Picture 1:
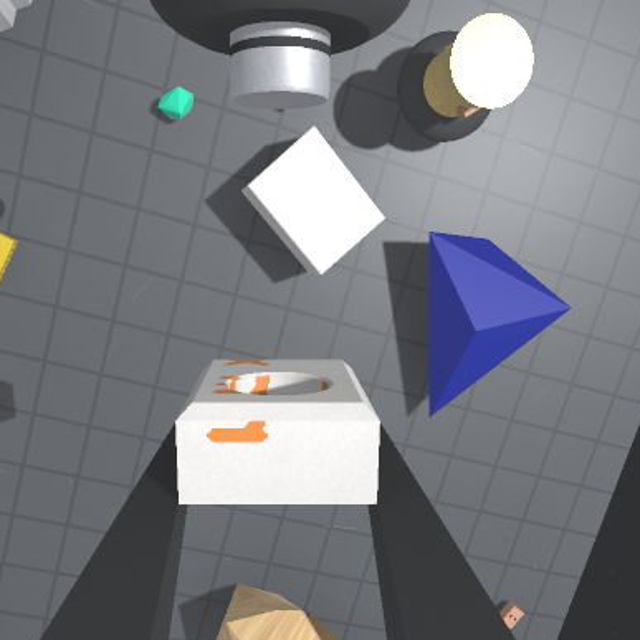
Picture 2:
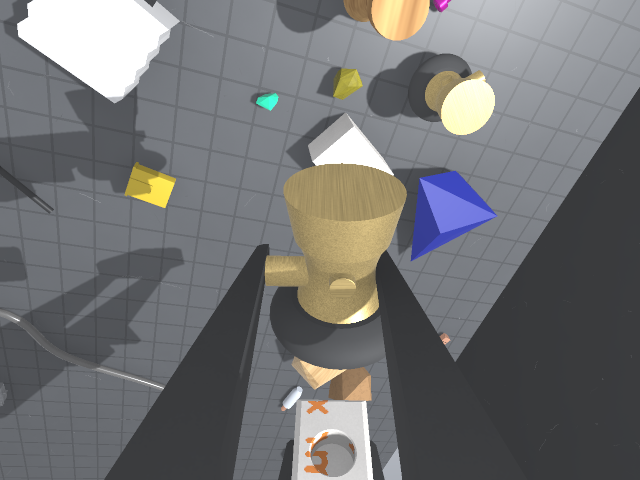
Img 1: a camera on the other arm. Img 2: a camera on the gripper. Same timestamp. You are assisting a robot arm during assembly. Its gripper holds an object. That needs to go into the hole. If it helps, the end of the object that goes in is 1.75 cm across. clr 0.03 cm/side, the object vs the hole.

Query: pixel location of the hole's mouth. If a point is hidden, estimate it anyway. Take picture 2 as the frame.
(332, 452)

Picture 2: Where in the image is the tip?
(336, 345)

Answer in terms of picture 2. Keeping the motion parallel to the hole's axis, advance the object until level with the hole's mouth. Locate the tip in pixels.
(332, 422)

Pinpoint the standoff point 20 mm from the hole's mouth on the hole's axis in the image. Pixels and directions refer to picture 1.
(279, 267)

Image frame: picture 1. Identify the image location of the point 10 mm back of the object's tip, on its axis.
(280, 38)

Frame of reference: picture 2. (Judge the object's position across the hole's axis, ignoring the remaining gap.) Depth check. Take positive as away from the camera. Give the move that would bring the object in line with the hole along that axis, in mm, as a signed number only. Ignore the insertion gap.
-13

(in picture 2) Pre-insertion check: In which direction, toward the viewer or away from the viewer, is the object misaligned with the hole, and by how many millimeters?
Away from the viewer, 13 mm

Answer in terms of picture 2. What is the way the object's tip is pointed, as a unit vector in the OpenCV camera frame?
[-0.01, 0.82, 0.57]

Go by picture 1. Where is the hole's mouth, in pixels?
(279, 382)

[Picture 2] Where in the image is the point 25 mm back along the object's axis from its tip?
(339, 293)

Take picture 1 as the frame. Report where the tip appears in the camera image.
(279, 100)

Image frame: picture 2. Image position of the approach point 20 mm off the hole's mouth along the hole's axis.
(334, 423)

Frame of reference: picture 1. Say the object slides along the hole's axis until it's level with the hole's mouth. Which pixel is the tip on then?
(279, 368)
